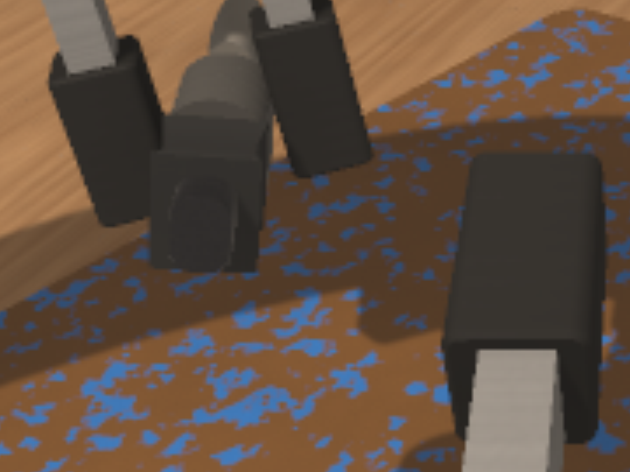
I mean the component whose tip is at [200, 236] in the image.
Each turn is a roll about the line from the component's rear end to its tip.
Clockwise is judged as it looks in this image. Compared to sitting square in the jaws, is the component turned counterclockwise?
no
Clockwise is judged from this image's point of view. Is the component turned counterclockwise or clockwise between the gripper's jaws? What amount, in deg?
clockwise, 17.4 degrees
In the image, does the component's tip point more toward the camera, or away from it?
toward
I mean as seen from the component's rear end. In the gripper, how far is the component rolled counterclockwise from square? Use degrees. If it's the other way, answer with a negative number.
+17.4
